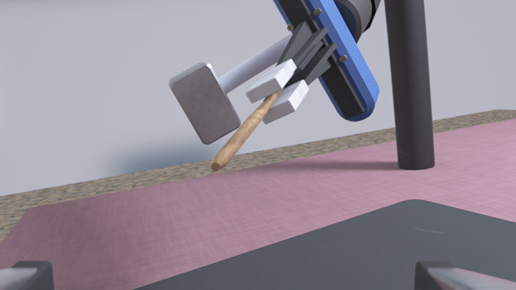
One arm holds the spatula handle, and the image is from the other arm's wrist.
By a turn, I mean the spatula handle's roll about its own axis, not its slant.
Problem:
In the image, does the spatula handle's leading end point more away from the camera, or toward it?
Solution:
Toward
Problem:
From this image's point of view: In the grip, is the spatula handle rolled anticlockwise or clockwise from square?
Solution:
Anticlockwise
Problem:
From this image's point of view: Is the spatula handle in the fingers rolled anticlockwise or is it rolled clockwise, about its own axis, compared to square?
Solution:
Anticlockwise
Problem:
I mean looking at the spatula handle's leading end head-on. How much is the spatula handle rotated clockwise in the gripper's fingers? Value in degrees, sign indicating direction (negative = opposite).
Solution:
-15
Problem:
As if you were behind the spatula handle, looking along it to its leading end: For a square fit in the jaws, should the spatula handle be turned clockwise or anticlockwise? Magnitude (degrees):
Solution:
15 degrees anticlockwise
